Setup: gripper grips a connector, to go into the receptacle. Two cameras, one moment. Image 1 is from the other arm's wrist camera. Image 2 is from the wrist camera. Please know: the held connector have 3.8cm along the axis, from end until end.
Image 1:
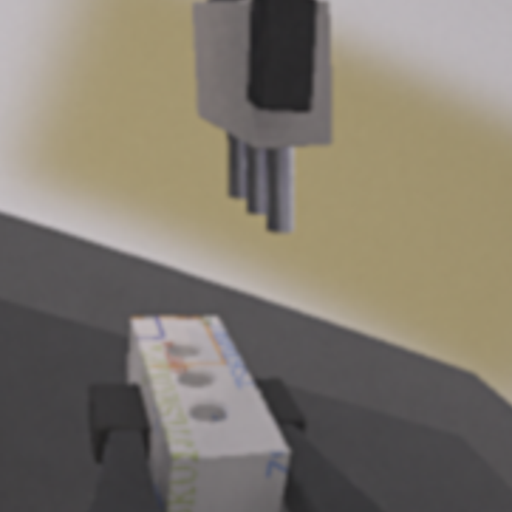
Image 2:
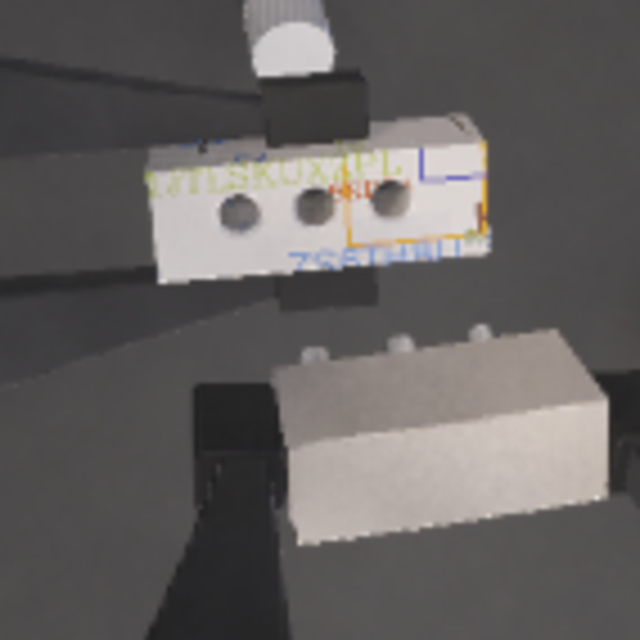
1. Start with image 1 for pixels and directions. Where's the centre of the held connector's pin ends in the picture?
(258, 211)

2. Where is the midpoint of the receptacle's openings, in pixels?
(194, 377)

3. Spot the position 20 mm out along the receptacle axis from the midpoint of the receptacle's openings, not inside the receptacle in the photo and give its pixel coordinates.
(202, 272)

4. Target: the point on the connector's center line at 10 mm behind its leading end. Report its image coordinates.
(258, 157)

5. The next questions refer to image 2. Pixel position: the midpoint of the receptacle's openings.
(315, 208)

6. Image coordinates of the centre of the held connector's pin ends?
(400, 351)

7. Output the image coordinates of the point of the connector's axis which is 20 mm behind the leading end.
(425, 410)

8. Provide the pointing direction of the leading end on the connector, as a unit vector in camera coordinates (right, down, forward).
[0.00, -0.26, 0.97]

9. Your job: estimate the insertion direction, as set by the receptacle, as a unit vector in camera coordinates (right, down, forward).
[0.02, -0.32, 0.95]

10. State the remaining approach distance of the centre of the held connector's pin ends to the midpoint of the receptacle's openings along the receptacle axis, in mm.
28.4 mm

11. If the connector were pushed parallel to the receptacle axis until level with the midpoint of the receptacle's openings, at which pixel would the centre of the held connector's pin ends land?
(375, 273)

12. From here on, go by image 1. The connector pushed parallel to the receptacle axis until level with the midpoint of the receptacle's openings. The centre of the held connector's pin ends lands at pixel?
(245, 353)

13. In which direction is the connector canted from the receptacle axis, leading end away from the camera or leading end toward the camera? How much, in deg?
0°

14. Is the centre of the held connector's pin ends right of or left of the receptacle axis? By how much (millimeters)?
9.2 mm right

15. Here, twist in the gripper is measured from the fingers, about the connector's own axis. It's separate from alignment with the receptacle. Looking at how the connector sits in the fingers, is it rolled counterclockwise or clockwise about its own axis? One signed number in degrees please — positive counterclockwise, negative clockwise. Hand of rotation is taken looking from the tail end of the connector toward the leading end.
+7

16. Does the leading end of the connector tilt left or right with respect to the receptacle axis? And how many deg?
4° right

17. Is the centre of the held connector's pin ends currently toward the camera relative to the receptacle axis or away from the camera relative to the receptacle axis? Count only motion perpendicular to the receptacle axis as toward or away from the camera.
away

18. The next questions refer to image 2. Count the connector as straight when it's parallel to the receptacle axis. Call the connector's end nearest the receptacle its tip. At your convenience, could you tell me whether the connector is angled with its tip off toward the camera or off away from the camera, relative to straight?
Away
